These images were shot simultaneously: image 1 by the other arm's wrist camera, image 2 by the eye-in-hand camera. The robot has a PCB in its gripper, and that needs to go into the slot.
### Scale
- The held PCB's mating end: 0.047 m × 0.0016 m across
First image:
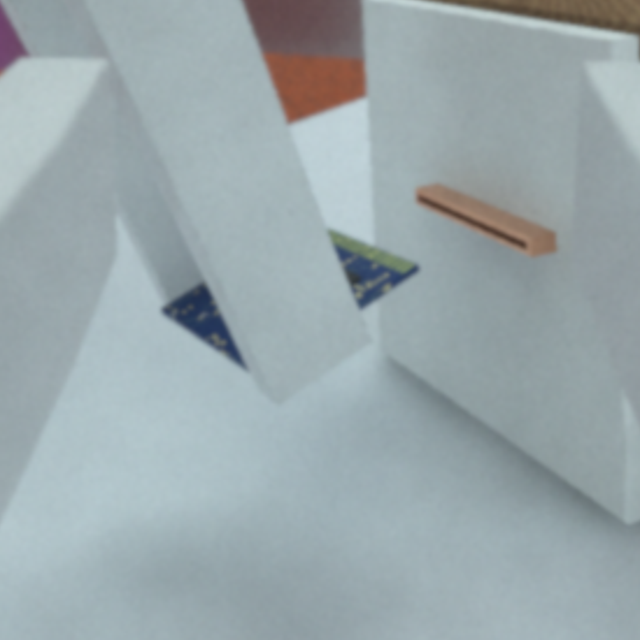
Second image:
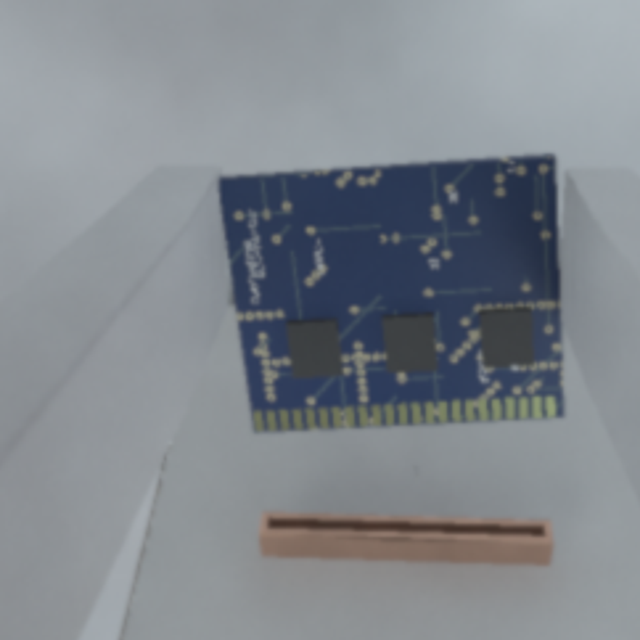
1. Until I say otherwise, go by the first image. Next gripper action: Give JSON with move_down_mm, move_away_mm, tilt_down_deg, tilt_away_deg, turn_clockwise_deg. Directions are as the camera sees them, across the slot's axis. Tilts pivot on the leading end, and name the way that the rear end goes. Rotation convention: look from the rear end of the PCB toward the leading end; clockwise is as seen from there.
{"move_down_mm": 0.0, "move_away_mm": 0.0, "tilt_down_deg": -19, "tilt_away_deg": -1, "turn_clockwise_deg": 1}
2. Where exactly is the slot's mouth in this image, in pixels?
[468, 220]
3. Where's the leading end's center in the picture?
[359, 242]
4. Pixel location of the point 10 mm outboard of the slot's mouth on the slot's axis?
[431, 227]
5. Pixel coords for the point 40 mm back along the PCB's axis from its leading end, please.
[211, 337]
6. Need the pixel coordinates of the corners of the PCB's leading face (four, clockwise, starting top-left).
[307, 218], [417, 263], [419, 269], [309, 224]
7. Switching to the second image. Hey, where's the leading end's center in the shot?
[407, 423]
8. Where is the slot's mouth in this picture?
[405, 526]
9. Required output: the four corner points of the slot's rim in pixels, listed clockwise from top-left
[268, 517], [543, 525], [545, 536], [267, 528]
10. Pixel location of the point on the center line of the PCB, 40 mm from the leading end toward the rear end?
[385, 177]
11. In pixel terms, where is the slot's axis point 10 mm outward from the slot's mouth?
[406, 493]
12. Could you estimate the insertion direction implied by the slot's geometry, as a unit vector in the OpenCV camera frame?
[0.01, 0.82, 0.58]
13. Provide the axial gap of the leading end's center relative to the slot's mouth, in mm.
29 mm
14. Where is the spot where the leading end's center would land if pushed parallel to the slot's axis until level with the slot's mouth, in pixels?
[405, 526]
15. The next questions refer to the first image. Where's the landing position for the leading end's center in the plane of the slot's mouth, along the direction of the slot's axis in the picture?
[468, 220]
